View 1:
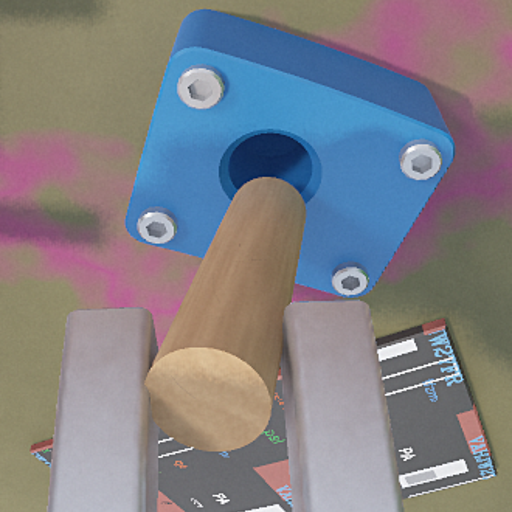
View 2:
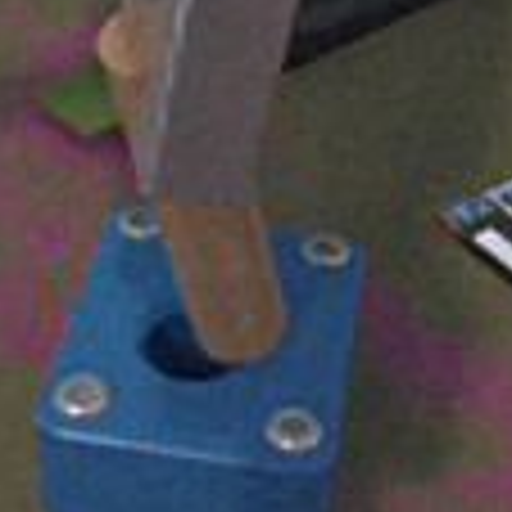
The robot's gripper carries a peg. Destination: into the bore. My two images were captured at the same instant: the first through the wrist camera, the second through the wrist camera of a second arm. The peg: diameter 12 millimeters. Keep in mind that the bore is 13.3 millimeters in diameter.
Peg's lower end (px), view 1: [268, 212]
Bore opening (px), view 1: [270, 174]
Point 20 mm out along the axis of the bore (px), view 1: [271, 254]
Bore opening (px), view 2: [194, 338]
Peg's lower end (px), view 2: [240, 324]
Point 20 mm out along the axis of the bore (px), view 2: [202, 222]
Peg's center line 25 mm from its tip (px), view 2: [203, 199]
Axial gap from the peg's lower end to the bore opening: 2.2 mm
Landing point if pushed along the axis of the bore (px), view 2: [239, 336]
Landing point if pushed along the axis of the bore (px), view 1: [268, 205]
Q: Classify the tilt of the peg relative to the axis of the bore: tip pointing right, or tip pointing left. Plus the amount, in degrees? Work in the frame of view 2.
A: 13° right
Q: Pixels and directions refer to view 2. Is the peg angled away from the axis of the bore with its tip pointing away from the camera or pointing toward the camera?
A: Away
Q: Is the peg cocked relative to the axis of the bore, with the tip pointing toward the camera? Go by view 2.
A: No
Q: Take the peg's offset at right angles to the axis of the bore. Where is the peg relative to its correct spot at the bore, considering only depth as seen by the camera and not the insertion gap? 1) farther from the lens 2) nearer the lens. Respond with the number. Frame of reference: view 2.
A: 1
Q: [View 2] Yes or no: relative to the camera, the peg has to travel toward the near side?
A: Yes
